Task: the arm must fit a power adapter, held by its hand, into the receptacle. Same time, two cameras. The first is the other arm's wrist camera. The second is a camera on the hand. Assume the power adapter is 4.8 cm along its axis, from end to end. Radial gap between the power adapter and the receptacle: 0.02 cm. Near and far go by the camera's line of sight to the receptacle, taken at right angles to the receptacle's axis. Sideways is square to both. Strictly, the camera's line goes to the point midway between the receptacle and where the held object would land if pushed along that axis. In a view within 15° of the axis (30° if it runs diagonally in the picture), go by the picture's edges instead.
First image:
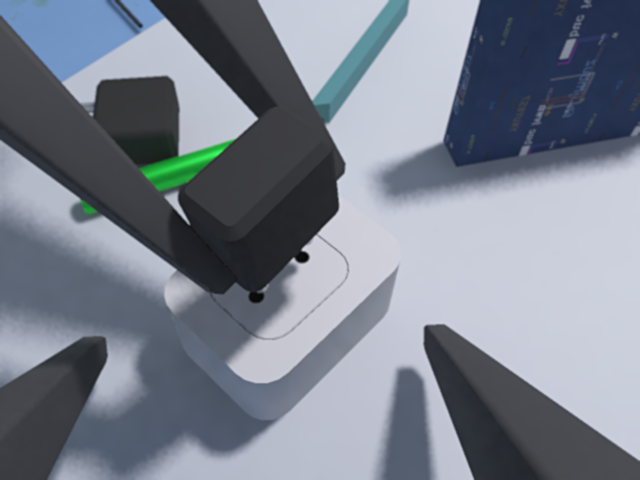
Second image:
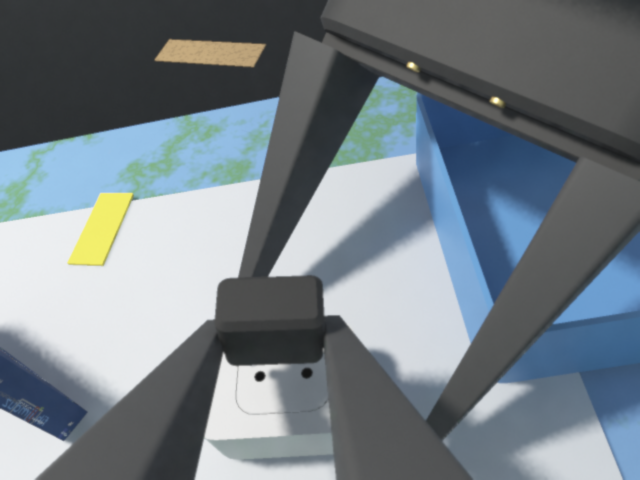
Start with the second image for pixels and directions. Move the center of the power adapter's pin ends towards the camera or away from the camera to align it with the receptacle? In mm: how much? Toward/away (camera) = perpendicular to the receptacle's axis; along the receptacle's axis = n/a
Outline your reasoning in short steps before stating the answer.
The second image: bottom at x=277, y=361, receptacle at x=283, y=374
The first image: bottom at x=284, y=262, receptacle at x=279, y=276
Let g be the gap along the axis, d the offset away from the second image's camera, and s the offset to the right in the second image
s ≈ 0.4 mm
In the second image it looks 5.4 mm out along the axis: 0.42 g + 0.91 d = 5.4
In the first image it looks 3.8 mm out along the axis: 0.52 g - 0.32 d - 0.79 s = 3.8
Solving: g = 9.0 mm, d = 1.8 mm
So: towards, 1.8 mm

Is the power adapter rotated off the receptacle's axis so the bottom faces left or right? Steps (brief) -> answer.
Bottom at x=277, y=361
30 mm back along its center line: x=273, y=325
If it were straight, that would be at x=259, y=326
The difference has a component of 12.1 px right
At about 2.98 px/mm, that's 12.1 / 2.98 = 4.1 mm
Its tail end leans asin(4.1 / 30) = 8° that way, so its bottom points left
So: left
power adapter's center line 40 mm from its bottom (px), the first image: x=260, y=184
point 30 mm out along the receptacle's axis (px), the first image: x=275, y=215
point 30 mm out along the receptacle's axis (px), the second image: x=266, y=342
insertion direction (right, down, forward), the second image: [0.14, 0.58, 0.80]
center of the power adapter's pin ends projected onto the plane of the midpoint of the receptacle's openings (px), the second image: x=282, y=370
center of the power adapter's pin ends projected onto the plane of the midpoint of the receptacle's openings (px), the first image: x=284, y=279
